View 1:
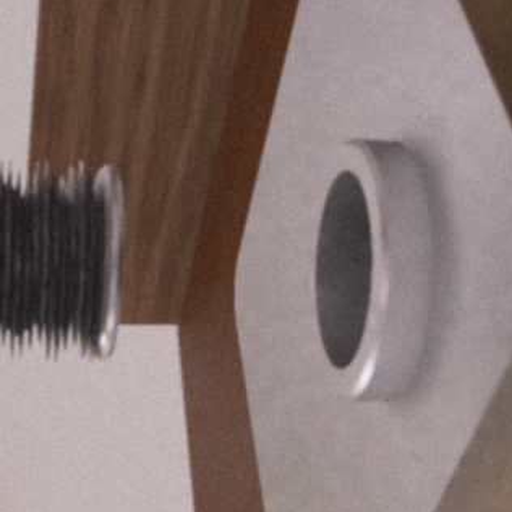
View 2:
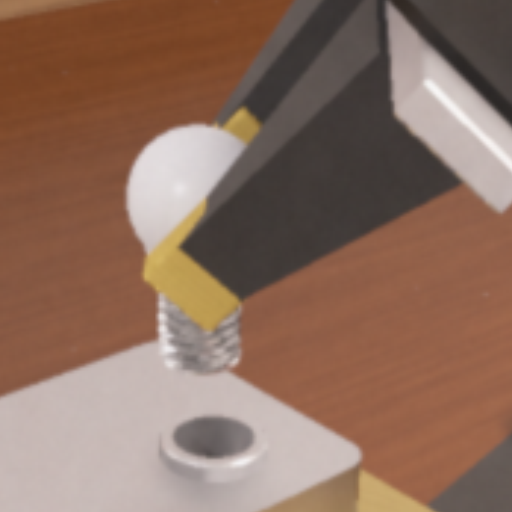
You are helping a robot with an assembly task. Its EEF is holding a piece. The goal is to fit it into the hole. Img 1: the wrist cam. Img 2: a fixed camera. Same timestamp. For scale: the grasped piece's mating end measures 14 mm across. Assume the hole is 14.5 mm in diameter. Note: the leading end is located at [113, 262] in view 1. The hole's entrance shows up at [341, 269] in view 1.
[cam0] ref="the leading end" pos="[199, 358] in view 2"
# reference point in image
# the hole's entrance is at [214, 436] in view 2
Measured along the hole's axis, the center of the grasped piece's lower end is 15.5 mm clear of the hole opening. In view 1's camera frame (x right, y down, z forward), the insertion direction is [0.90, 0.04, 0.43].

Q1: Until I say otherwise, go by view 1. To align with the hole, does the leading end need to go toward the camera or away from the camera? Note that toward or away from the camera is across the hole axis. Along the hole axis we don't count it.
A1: Toward
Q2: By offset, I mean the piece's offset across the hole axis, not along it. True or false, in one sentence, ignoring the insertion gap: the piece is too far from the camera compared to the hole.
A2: True, it is too far from the camera.
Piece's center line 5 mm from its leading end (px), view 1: [34, 260]
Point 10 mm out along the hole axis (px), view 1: [201, 265]
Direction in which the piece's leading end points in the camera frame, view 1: [0.90, 0.04, 0.43]
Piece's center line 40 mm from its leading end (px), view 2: [200, 133]
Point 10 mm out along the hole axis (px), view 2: [214, 387]
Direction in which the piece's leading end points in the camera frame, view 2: [-0.09, 0.82, 0.56]
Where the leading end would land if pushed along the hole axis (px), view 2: [199, 436]
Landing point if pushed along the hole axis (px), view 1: [332, 269]
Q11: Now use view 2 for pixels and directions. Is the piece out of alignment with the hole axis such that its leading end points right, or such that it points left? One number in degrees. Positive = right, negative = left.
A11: 0
